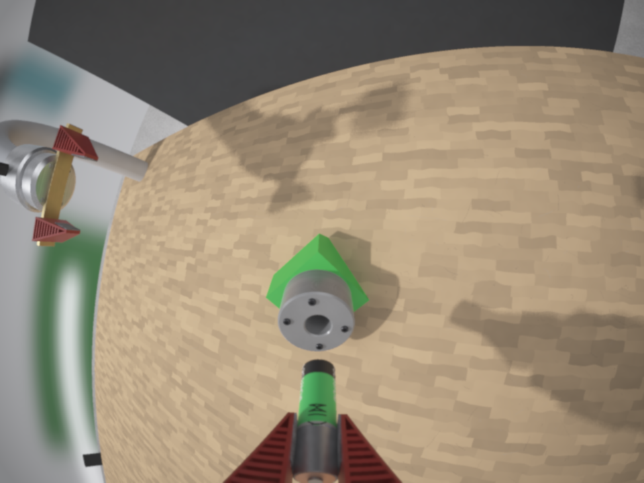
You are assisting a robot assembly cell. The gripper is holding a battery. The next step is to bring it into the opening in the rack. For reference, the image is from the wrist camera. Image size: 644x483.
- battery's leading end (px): [318, 369]
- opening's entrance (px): [318, 326]
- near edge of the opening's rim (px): [318, 315]
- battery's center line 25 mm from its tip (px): [317, 405]
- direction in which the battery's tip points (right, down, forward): [0.01, -0.38, 0.93]
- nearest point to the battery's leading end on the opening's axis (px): [315, 394]
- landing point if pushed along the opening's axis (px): [321, 302]
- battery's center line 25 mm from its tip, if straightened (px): [317, 405]
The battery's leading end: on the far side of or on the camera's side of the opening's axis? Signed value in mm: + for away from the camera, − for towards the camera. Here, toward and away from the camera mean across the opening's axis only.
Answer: -23.4
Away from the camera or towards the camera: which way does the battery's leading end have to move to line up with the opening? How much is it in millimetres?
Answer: 23.4 mm away
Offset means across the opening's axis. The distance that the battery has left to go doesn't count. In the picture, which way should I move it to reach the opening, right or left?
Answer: left
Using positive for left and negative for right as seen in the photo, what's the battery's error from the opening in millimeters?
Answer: -1.6 mm
